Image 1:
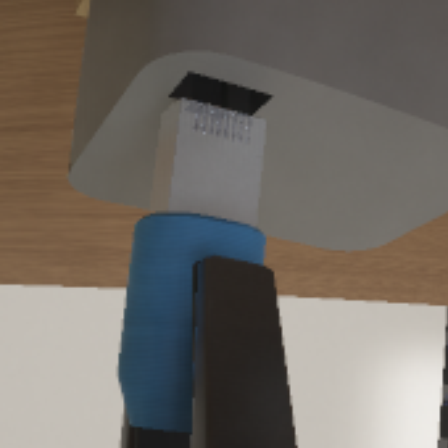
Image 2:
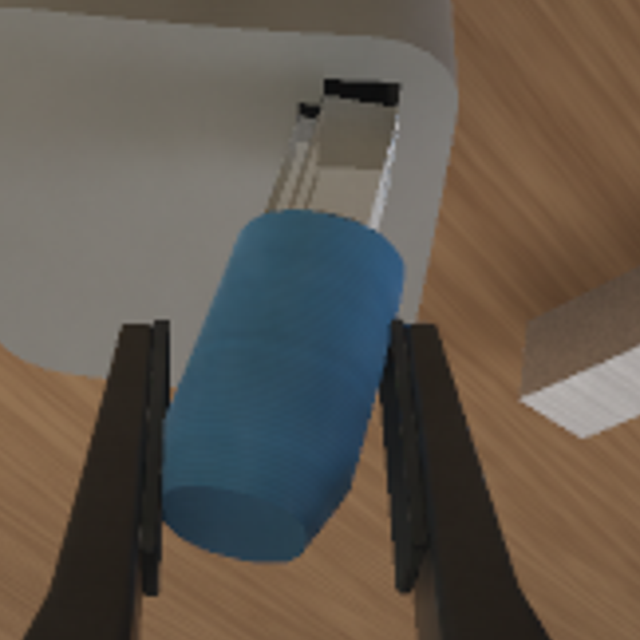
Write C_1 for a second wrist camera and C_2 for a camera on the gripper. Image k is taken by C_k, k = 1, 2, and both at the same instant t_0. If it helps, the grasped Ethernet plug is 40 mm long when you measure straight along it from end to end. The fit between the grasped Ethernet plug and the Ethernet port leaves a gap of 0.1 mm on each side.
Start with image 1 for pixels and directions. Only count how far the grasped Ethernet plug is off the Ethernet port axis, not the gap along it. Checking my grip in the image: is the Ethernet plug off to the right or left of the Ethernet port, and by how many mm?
Left, 0.7 mm
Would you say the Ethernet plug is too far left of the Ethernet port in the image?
Yes
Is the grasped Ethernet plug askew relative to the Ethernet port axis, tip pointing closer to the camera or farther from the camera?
Closer
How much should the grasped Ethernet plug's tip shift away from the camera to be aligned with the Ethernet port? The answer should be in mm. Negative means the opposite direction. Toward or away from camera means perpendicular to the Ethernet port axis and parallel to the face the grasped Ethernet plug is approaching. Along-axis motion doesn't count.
+0.4
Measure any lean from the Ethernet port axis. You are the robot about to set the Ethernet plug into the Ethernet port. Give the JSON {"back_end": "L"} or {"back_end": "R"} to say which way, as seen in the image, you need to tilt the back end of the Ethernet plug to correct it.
{"back_end": "R"}
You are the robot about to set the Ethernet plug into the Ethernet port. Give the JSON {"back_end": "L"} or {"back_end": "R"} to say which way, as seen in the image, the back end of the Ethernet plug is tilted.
{"back_end": "L"}
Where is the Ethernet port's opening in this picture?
[220, 96]
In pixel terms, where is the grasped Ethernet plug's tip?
[214, 114]
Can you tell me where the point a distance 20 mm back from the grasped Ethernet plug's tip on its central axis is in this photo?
[196, 267]
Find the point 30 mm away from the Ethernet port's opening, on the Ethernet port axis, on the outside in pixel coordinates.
[212, 317]
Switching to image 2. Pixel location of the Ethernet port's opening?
[357, 126]
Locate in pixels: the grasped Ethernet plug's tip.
[357, 144]
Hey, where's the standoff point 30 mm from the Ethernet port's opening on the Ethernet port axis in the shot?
[345, 396]
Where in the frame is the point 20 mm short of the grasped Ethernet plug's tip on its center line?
[305, 315]
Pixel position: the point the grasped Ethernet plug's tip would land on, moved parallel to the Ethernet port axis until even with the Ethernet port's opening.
[358, 120]
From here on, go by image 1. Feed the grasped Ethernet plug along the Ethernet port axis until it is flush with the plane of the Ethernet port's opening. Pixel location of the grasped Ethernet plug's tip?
[215, 94]
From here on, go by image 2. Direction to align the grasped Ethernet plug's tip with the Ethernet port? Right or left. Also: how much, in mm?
0.1 mm left
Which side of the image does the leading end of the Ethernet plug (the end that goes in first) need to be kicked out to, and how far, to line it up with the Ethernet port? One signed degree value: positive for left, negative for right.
10°
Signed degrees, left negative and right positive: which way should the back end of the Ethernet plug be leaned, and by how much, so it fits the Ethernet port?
+10°
